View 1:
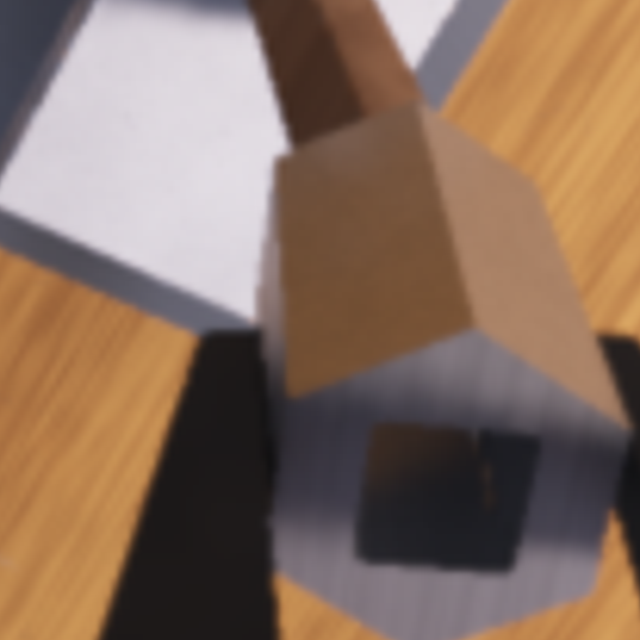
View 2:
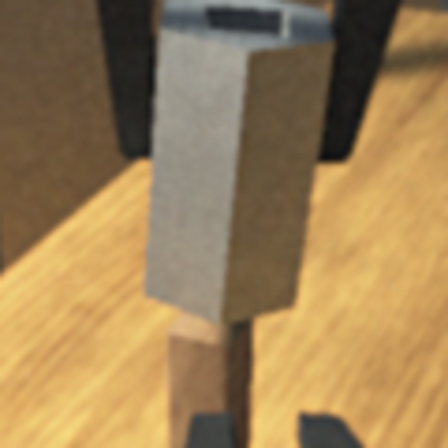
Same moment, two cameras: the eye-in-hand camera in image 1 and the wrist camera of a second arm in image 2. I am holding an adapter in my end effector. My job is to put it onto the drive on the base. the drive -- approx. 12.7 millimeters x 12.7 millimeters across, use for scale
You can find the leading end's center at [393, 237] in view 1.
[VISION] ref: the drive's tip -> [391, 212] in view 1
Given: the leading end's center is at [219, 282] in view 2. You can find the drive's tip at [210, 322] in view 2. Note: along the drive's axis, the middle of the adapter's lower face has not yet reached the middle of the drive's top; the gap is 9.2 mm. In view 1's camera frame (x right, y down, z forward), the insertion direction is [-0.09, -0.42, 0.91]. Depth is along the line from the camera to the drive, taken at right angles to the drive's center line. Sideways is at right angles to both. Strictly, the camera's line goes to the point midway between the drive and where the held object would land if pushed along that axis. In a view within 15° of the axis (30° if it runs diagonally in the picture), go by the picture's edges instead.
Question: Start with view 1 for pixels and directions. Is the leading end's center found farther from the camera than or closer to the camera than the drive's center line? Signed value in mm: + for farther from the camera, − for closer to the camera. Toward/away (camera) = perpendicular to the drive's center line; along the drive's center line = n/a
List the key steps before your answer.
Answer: View 1: leading end at [393, 237], drive at [391, 212]
View 2: leading end at [219, 282], drive at [210, 322]
Let g be the gap along the axis, d the offset away from view 1's camera, and s the offset to the right in view 1
s ≈ -0.7 mm
In view 1 it looks 2.4 mm out along the axis: 0.45 g + 0.89 d = 2.4
In view 2 it looks 7.1 mm out along the axis: 0.85 g + 0.47 d - 0.23 s = 7.1
Solving: g = 9.3 mm, d = -2.0 mm
So: -2.0
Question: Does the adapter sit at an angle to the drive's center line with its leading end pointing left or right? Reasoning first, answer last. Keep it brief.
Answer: Leading end at [393, 237]
30 mm back along its center line: [423, 389]
If it were straight, that would be at [451, 388]
The difference has a component of 26.4 px left
At about 11.74 px/mm, that's 26.4 / 11.74 = 2.2 mm
Its back end leans asin(2.2 / 30) = 4° that way, so its leading end points right
So: Right
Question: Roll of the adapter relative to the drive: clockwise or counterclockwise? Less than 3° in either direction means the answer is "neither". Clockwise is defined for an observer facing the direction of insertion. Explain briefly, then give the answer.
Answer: Across its leading end, its midline runs from [263, 225] to [523, 250]
Matched to the drive, that would run from [279, 180] to [504, 293]
So it's rolled about 23° counterclockwise
So: Counterclockwise
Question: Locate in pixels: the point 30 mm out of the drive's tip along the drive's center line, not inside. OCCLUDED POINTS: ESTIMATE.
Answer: [445, 351]
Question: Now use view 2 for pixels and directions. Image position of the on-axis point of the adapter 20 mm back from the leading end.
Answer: [230, 177]
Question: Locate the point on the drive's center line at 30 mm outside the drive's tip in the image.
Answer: [212, 170]
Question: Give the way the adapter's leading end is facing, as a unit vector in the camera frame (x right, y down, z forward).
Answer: [-0.06, 0.85, 0.53]
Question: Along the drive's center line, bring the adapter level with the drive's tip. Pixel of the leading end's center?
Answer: [219, 326]
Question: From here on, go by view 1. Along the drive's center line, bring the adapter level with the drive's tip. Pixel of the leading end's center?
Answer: [379, 199]
